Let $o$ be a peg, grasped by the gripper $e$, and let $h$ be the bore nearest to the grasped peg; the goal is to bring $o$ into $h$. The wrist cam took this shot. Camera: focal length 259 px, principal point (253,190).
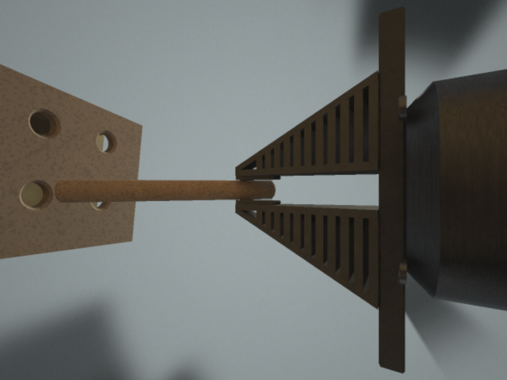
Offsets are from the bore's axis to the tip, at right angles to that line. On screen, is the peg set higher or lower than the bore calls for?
higher

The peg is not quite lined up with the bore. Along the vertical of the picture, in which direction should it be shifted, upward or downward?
Downward

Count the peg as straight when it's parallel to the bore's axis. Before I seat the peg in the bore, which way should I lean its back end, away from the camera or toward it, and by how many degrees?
Toward the camera, by 36.2 degrees.

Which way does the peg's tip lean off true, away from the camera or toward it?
Toward

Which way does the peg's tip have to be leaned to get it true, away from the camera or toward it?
Away

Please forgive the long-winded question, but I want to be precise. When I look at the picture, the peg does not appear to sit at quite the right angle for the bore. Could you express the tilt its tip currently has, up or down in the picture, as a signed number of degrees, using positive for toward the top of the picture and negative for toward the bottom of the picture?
-4.3°
